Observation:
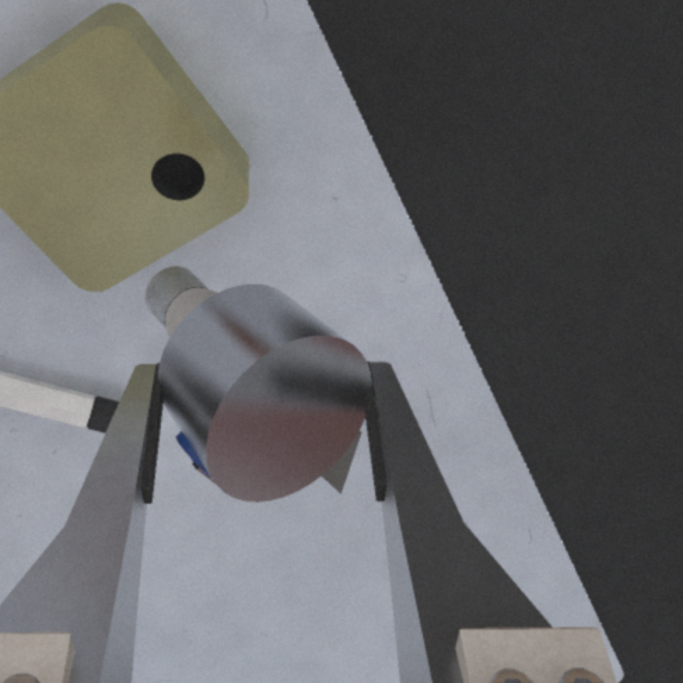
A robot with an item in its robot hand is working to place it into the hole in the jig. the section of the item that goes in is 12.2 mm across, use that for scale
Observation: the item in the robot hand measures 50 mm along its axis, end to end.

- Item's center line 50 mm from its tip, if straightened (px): [145, 464]
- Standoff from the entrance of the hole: 30 mm
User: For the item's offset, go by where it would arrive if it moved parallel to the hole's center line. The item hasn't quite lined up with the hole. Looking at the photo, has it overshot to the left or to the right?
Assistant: It has overshot to the right.
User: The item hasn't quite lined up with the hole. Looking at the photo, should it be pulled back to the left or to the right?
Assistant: It should be pulled back to the left.
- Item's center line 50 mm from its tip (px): [291, 419]
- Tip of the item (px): [170, 290]
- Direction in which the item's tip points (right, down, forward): [-0.50, -0.40, 0.77]
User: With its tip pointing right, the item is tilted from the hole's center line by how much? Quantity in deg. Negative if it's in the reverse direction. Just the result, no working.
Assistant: -28
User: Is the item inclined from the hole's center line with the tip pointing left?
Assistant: Yes
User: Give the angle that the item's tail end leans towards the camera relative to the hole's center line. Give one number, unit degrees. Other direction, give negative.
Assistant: 10
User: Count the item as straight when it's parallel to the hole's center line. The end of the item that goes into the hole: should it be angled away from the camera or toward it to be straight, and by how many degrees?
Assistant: Toward the camera, 10°
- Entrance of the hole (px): [178, 177]
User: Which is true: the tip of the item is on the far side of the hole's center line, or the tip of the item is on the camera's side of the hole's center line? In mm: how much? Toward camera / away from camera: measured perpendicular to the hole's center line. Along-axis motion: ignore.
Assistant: Far side, 11 mm
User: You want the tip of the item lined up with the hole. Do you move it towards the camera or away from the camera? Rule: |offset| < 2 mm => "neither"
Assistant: Towards
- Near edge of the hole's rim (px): [181, 153]
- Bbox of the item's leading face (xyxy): [145, 266, 194, 314]
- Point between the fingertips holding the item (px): [263, 370]
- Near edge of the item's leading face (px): [171, 266]
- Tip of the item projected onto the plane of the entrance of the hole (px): [180, 217]
